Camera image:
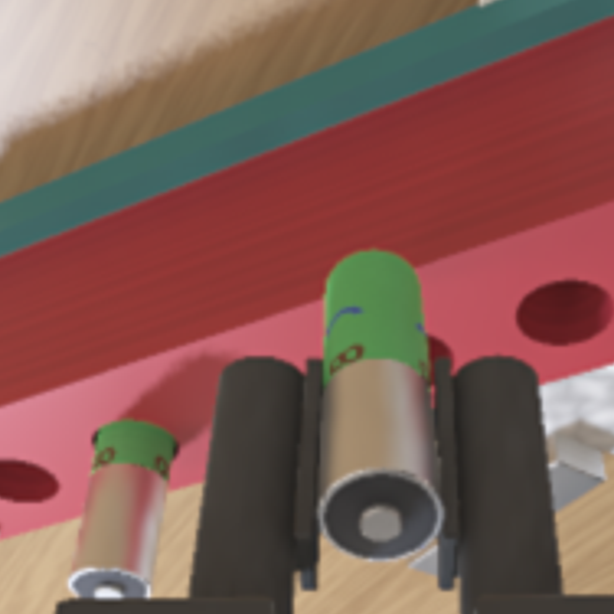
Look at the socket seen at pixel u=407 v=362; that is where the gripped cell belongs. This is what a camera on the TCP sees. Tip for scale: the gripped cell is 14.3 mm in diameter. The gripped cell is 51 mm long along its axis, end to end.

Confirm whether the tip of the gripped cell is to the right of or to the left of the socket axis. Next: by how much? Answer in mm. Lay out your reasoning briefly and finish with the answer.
Tip at (373, 291), socket at (407, 362)
Gap along the axis ≈ 8.6 mm
Pushed straight in, it lands at (374, 250)
Its miss has a component of 33.5 px to the left
Scale that way ≈ 6.06 px/mm
Offset = 33.5 / 6.06 = 5.5 mm
Answer: left, 5.5 mm
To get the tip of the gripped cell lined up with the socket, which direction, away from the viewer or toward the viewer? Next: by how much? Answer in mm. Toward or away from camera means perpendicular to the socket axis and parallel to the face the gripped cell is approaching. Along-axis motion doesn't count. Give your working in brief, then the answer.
Tip at (373, 291), socket at (407, 362)
Gap along the axis ≈ 8.6 mm
Pushed straight in, it lands at (374, 250)
Its miss has a component of 110.8 px toward the viewer
Scale that way ≈ 4.06 px/mm
Offset = 110.8 / 4.06 = 27.3 mm
Answer: away, 27.3 mm
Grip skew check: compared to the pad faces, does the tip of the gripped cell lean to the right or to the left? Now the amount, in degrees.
left, 2 degrees
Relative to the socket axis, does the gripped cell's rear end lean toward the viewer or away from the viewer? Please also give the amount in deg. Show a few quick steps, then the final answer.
If it were straight, the gripped cell would be seen about 47° from end-on
It's seen about 31° from end-on
Its rear end leans 47 - 31 = 16° toward the viewer, so its tip points away from the viewer
Answer: toward, 16 degrees
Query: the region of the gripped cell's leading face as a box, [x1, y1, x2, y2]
[326, 249, 421, 331]
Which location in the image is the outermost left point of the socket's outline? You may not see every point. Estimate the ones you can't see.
(360, 361)
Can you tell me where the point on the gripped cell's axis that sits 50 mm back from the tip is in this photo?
(380, 518)
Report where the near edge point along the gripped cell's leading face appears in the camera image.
(372, 249)
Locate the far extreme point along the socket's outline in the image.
(407, 390)
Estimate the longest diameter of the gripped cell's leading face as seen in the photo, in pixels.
95 px
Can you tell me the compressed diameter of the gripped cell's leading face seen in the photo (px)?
81 px
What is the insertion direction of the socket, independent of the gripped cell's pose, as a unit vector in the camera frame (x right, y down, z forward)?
[-0.02, -0.79, 0.61]
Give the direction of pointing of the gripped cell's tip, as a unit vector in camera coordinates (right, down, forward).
[-0.05, -0.58, 0.81]
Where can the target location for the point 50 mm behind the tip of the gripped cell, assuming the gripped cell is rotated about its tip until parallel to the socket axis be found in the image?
(368, 593)
